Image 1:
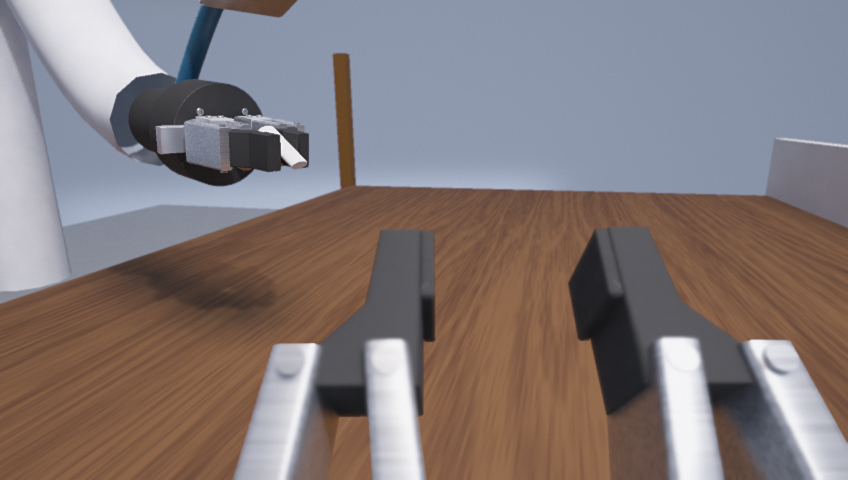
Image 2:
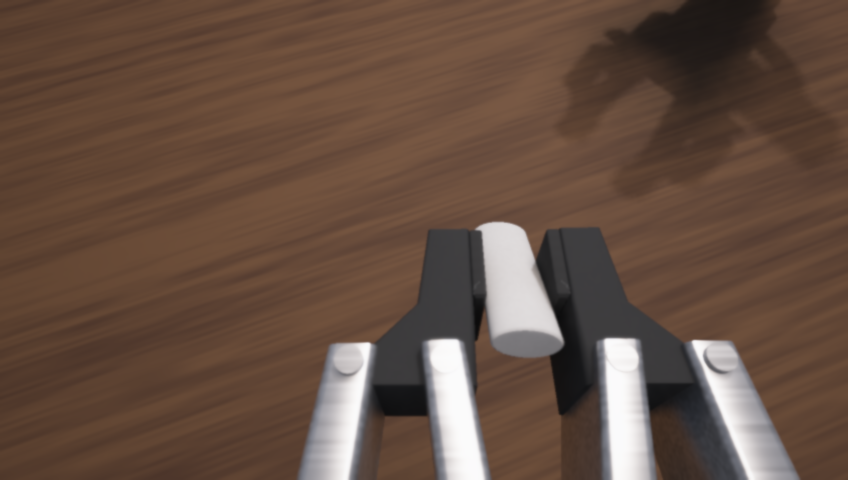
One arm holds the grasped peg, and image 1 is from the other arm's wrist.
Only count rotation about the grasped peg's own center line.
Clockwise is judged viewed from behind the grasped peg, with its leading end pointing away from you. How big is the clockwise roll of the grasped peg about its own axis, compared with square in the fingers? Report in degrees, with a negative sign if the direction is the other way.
5
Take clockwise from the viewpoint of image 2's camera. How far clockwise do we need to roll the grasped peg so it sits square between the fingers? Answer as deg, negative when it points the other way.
-5
